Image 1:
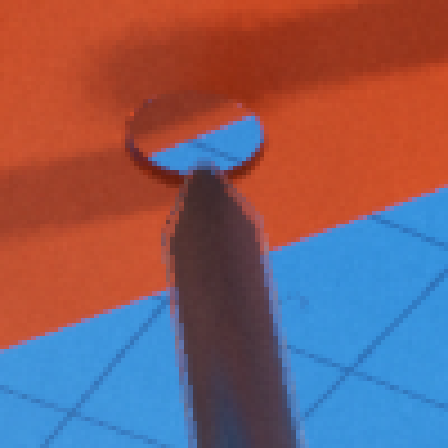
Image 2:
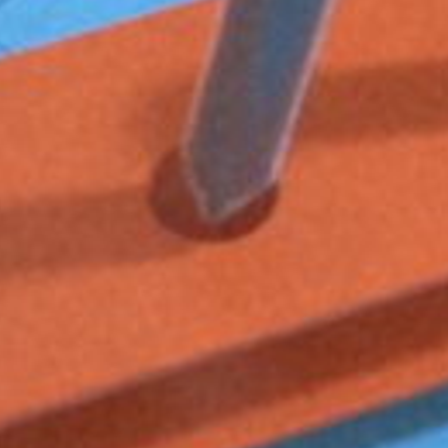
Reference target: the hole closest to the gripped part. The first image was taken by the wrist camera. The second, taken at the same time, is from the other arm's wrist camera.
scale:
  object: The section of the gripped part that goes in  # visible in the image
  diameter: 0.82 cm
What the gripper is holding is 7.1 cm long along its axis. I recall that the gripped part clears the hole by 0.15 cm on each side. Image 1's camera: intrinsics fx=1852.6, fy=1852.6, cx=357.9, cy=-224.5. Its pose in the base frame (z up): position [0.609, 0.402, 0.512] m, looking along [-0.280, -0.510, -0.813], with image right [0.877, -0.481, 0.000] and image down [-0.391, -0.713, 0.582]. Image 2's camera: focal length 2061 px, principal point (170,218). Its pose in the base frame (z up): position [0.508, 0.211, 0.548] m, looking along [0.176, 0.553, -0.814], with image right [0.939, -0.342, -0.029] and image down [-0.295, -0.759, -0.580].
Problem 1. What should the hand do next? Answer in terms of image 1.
Tilt the gripped part's tail end 10.2° left and 4.0° away from the camera, pivoting on its tip. Shift the gripped part 0.27 cm towards the camera. Then push it straight in.

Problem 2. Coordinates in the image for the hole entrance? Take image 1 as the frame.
(194,141)

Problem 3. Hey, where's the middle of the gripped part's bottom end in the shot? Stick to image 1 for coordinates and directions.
(202,168)

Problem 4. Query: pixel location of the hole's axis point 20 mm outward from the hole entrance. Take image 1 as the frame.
(175,343)

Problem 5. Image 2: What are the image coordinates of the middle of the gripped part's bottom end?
(212,212)

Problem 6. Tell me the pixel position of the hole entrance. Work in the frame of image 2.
(211,188)

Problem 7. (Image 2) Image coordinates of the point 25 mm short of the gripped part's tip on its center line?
(271,16)

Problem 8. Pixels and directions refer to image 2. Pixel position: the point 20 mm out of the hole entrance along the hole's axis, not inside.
(208,36)

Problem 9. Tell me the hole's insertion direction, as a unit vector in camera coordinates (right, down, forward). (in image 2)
[0.03, 0.58, 0.81]

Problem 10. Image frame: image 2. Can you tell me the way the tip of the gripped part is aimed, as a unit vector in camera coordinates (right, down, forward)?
[-0.16, 0.59, 0.79]

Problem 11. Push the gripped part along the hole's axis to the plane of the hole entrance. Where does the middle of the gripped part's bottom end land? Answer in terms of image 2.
(213,215)

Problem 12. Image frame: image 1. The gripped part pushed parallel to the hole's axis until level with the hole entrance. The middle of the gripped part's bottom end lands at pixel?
(202,165)
